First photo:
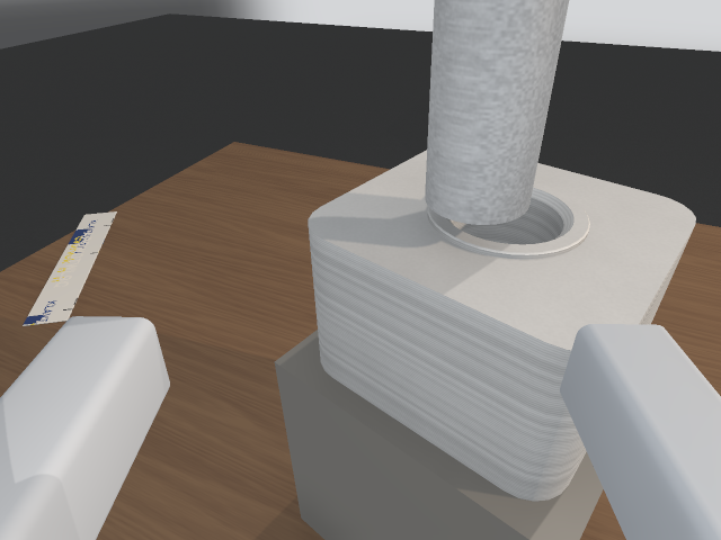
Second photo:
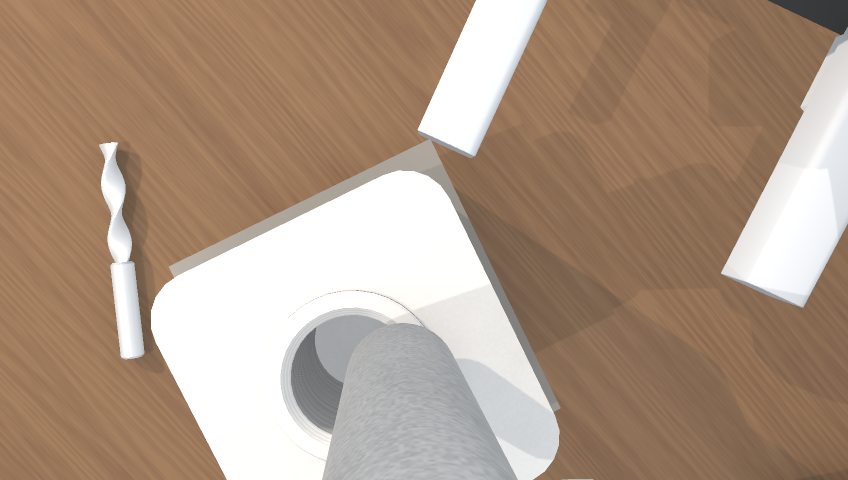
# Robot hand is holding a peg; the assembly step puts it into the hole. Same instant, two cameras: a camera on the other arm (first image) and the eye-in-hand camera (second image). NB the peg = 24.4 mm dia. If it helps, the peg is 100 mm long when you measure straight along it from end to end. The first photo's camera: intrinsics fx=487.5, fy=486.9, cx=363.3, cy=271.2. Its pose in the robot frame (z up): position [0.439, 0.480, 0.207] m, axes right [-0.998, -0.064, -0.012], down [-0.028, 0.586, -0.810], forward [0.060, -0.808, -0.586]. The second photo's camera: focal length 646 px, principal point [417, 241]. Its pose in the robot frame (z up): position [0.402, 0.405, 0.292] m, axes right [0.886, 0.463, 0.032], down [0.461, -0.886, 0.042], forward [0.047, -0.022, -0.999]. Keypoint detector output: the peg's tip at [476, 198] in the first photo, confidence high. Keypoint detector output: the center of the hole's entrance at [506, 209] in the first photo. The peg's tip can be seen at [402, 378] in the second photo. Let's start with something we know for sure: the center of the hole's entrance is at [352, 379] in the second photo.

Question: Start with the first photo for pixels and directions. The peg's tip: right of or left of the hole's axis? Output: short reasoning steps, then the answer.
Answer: Tip at [476, 198], hole at [506, 209]
Gap along the axis ≈ 6.6 mm
Pushed straight in, it lands at [473, 222]
Its miss has a component of 30.8 px left
Scale that way ≈ 4.09 px/mm
Offset = 30.8 / 4.09 = 7.5 mm
Answer: left
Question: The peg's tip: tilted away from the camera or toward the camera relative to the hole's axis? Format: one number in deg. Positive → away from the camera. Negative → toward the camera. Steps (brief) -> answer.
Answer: Tip at [476, 198]
30 mm back along its center line: [492, 65]
If it were straight, that would be at [494, 65]
The difference has a component of 0.7 px toward the camera
At about 1.23 px/mm, that's 0.7 / 1.23 = 0.6 mm
Its back end leans asin(0.6 / 30) = 1° that way, so its tip points away from the camera
Answer: 1
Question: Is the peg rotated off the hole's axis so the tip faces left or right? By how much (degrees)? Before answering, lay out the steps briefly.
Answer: Tip at [476, 198]
30 mm back along its center line: [492, 65]
If it were straight, that would be at [494, 65]
The difference has a component of 2.3 px left
At about 5.07 px/mm, that's 2.3 / 5.07 = 0.5 mm
Its back end leans asin(0.5 / 30) = 1° that way, so its tip points right
Answer: 1° right
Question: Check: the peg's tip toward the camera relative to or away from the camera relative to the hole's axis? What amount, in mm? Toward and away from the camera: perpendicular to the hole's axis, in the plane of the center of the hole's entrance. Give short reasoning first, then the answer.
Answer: The first photo: tip at [476, 198], hole at [506, 209]
The second photo: tip at [402, 378], hole at [352, 379]
Let g be the gap along the axis, d the offset away from the first photo's camera, and s the offset to the right in the first photo
s ≈ -7.5 mm
In the first photo it looks 1.8 mm out along the axis: 0.89 g + 0.46 d + 0.02 s = 1.8
In the second photo it looks -2.7 mm out along the axis: 0.26 g + 0.88 d - 0.41 s = -2.7
Solving: g = 6.6 mm, d = -8.5 mm
Answer: 8.5 mm toward
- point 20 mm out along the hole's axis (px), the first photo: [519, 133]
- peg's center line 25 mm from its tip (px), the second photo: [406, 413]
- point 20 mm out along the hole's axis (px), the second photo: [345, 404]
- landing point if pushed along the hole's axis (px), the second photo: [401, 371]
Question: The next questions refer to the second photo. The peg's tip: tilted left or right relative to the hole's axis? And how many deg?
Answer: 1° left
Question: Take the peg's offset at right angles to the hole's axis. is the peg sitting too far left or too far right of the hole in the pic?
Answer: too far right
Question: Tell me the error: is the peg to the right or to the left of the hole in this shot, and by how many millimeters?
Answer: To the right, 11.3 millimeters
